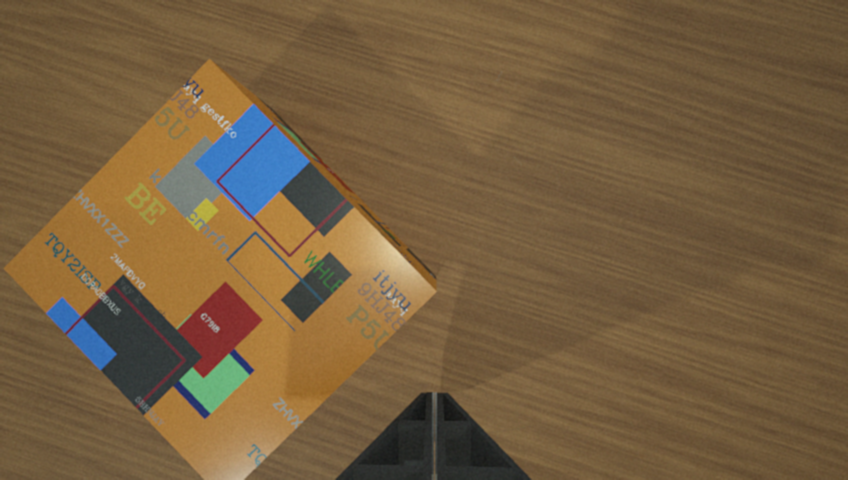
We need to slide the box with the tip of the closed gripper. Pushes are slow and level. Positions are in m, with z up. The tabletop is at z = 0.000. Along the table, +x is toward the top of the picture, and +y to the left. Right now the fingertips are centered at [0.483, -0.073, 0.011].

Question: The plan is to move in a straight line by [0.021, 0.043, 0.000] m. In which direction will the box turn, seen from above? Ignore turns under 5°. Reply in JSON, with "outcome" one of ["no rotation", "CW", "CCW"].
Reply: {"outcome": "CW"}

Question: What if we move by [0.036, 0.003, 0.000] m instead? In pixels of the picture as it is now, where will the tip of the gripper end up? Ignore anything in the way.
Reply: [426, 294]

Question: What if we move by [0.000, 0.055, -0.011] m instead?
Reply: [272, 393]

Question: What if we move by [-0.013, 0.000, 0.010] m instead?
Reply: [434, 473]

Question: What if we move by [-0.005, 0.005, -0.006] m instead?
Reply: [419, 415]
